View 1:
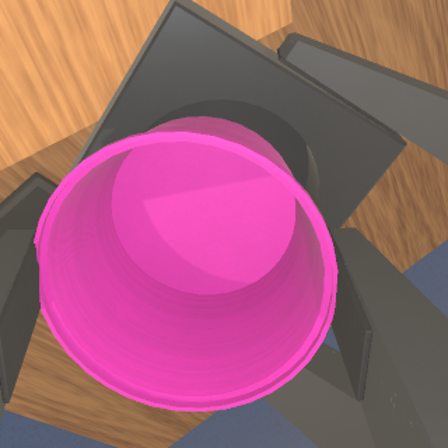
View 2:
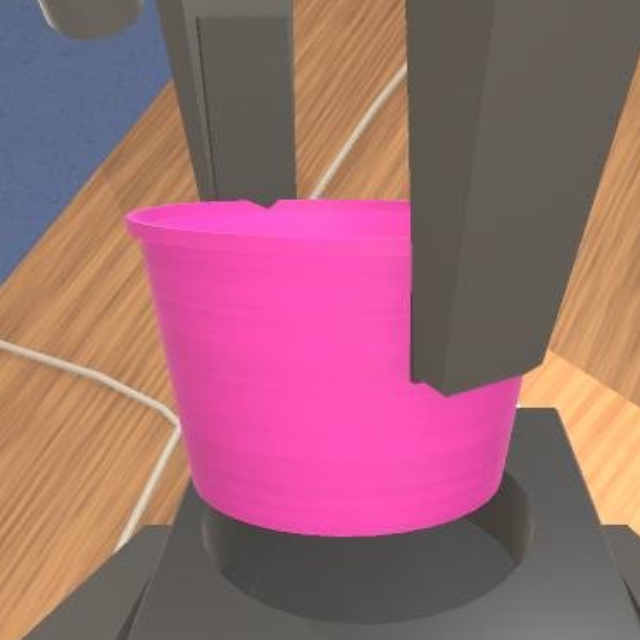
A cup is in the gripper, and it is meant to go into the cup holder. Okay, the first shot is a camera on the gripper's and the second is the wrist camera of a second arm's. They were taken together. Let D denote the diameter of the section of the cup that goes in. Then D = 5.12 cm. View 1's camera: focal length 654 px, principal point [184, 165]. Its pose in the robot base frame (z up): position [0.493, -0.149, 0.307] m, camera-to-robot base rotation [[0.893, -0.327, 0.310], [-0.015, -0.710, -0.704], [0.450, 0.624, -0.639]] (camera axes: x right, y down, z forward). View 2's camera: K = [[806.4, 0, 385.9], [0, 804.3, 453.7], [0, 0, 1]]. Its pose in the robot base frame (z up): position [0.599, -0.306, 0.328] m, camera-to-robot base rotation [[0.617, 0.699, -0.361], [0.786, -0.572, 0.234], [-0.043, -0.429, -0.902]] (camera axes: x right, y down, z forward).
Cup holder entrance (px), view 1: [219, 195]
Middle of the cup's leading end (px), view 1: [202, 210]
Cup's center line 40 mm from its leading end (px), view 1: [181, 278]
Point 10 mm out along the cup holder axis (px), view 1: [221, 212]
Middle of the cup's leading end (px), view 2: [348, 466]
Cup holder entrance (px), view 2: [368, 510]
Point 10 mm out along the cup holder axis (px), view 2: [367, 459]
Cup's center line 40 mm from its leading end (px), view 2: [347, 221]
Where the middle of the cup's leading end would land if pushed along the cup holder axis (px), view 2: [349, 498]
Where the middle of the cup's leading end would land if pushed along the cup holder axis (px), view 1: [201, 199]
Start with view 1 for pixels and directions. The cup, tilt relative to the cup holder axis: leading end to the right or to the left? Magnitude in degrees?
Right, 7.4 deg
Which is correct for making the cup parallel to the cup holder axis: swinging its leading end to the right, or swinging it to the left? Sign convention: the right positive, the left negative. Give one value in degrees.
-7.4
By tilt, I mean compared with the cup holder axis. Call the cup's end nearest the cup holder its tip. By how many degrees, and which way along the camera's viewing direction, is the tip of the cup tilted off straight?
6.8° away from the camera
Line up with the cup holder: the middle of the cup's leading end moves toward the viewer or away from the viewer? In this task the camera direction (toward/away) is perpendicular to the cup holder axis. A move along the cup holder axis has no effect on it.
Toward
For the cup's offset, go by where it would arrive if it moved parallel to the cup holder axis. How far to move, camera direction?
0.6 mm toward the camera.
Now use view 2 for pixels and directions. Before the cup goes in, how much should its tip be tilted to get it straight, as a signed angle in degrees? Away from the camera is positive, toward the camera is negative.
+10.0°
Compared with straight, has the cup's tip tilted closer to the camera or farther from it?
Closer to the camera.
